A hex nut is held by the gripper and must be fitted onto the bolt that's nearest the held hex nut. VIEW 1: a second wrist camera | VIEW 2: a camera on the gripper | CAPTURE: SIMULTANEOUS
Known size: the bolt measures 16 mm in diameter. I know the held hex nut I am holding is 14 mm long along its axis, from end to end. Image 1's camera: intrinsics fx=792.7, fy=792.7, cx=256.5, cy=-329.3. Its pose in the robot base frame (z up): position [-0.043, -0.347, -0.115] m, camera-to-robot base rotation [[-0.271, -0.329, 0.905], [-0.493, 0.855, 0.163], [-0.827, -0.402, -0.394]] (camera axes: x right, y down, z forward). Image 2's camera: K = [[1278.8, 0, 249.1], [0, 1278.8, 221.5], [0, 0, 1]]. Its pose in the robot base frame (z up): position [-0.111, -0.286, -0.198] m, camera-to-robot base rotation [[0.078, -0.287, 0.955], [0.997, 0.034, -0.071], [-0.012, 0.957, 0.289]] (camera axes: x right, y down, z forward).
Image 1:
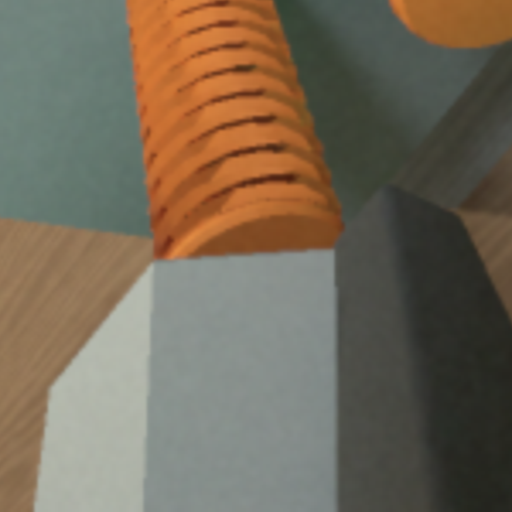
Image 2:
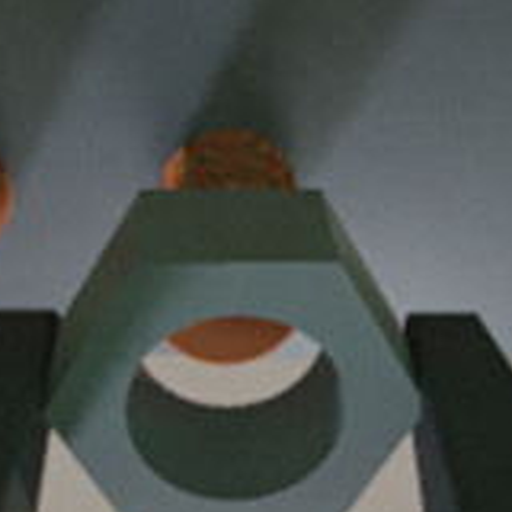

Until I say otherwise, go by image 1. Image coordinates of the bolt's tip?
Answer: (257, 276)

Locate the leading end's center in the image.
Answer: (261, 366)

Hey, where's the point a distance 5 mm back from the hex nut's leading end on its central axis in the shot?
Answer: (267, 456)

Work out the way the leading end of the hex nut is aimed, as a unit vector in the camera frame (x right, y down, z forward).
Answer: [-0.08, -0.37, 0.92]

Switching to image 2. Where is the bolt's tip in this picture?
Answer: (224, 289)

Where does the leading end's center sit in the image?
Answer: (229, 323)

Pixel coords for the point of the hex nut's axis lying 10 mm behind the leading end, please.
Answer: (234, 386)

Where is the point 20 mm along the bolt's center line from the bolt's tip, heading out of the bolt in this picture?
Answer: (220, 379)

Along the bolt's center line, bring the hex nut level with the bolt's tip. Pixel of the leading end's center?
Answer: (230, 299)

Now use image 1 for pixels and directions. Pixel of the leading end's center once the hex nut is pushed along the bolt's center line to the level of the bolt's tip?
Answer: (243, 279)

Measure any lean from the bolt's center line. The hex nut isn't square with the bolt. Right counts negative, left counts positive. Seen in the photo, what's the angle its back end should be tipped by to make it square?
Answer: -9°

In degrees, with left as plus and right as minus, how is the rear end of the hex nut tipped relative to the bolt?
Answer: +9°

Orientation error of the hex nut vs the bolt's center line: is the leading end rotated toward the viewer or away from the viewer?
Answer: away

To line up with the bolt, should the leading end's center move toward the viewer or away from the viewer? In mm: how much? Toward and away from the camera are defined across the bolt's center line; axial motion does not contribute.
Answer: 0.2 mm away

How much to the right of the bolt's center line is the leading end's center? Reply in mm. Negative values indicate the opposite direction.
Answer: -1.1

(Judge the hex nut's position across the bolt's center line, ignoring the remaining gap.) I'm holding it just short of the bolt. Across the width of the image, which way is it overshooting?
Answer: To the left.

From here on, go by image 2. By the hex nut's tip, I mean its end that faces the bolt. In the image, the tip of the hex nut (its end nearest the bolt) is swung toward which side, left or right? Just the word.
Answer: left

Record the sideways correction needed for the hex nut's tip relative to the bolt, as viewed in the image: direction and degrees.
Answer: Right, 3°

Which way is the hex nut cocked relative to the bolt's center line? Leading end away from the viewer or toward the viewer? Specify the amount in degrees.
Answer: 9° toward

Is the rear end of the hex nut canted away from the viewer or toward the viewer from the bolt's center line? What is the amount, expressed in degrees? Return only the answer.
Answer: 9° away
